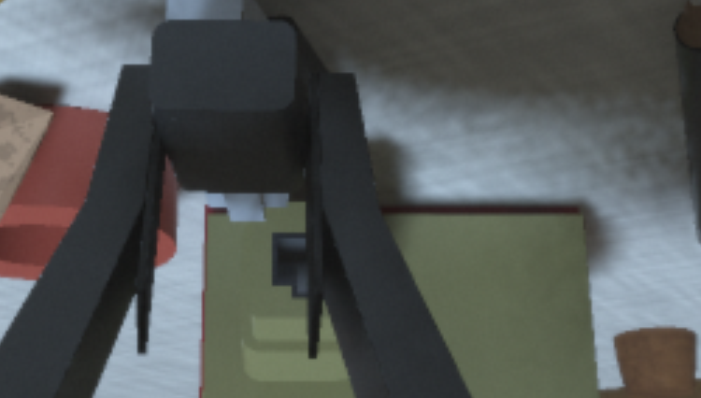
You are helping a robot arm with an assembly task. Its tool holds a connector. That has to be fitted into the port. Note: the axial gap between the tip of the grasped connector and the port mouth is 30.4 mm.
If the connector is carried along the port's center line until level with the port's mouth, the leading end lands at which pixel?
[251, 244]

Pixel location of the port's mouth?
[314, 258]

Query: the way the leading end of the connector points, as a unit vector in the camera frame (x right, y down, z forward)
[-0.01, 0.38, 0.92]

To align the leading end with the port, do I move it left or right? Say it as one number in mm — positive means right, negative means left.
10.7

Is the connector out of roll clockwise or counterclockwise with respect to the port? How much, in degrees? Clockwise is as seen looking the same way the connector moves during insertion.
Clockwise, 1°

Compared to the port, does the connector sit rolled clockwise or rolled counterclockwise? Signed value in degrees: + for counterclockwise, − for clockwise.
-1

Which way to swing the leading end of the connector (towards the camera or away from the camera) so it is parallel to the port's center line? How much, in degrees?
Towards, 1°

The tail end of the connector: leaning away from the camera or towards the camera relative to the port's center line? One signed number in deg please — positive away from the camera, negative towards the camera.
-1

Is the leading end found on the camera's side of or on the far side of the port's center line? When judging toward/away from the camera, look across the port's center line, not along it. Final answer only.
Far side

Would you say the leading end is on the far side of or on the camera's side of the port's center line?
Far side

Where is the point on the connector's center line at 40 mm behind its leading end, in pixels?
[227, 85]

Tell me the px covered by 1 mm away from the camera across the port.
5.7

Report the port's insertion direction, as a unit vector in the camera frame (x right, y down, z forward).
[-0.06, 0.40, 0.91]

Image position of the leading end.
[249, 186]

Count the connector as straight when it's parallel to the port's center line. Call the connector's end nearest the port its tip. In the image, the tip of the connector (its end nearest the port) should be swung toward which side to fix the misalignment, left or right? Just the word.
left

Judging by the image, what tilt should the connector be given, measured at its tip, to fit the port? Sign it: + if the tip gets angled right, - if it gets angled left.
-3°
